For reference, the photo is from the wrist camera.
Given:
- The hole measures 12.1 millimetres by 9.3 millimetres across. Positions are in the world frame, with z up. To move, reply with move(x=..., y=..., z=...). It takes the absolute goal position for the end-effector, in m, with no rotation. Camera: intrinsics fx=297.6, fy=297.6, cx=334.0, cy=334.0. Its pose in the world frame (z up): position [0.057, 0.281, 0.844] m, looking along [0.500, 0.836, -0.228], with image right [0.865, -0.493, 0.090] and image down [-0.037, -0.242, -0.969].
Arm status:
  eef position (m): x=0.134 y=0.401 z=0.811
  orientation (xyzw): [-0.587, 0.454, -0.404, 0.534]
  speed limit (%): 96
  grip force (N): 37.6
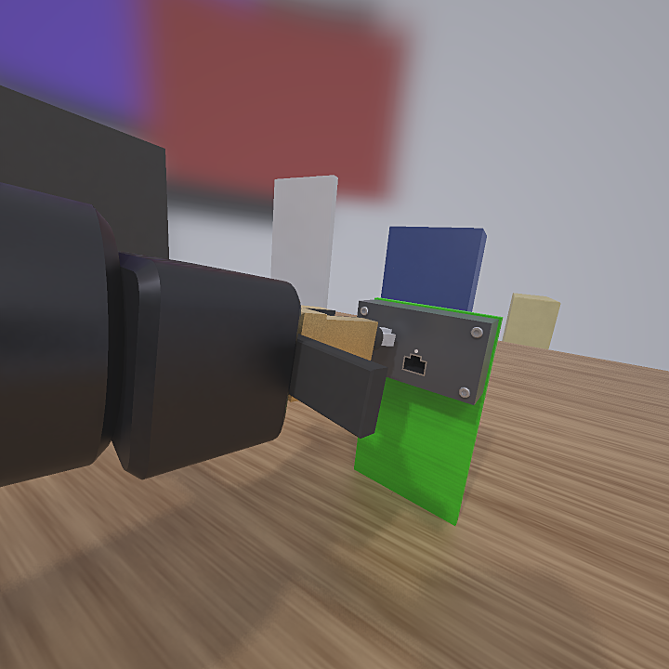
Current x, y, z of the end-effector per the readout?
x=0.134 y=0.401 z=0.811

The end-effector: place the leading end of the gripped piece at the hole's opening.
move(x=0.145, y=0.387, z=0.798)
